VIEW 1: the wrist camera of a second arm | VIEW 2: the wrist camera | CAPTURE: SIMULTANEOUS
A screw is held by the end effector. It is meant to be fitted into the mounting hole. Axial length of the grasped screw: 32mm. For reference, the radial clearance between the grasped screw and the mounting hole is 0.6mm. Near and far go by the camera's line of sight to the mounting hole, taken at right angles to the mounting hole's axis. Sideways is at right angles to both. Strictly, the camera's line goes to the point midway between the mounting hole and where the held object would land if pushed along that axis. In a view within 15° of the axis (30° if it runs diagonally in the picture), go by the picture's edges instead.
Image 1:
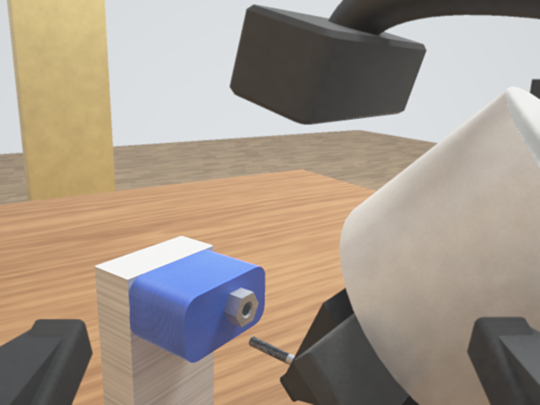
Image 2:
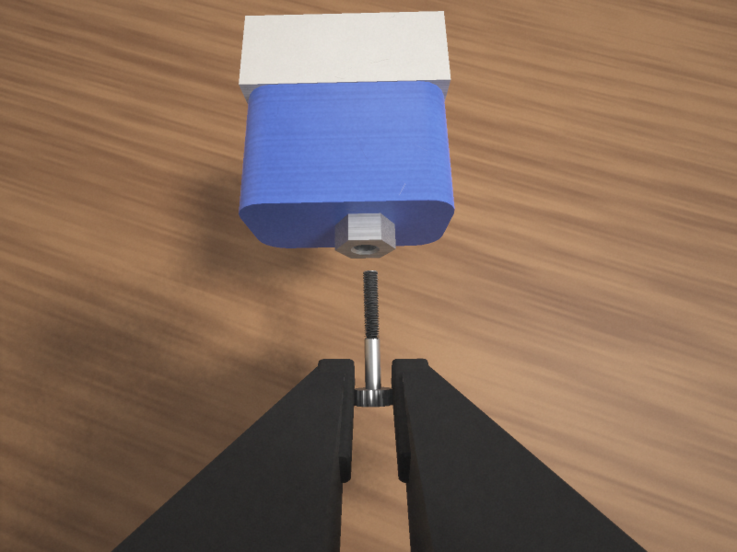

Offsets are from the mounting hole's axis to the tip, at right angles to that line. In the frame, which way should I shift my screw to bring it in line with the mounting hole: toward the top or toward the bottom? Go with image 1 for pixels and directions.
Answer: top
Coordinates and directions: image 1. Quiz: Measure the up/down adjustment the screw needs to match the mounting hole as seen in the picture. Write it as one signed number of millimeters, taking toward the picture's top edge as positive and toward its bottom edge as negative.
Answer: +10.1 mm
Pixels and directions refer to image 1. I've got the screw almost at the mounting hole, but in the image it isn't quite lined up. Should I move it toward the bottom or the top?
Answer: top
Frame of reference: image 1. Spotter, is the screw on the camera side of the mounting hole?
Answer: No
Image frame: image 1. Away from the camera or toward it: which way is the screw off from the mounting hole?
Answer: away
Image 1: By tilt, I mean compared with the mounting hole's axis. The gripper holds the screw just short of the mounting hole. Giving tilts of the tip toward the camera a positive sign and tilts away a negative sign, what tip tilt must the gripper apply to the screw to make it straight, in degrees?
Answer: -2°
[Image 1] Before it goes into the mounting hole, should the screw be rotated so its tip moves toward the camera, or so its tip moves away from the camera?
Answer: It should be rotated so its tip moves away from the camera.
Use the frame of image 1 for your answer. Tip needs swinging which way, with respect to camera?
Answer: Away from the camera.
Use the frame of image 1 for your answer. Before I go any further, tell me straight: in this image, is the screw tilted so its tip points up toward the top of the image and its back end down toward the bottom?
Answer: Yes
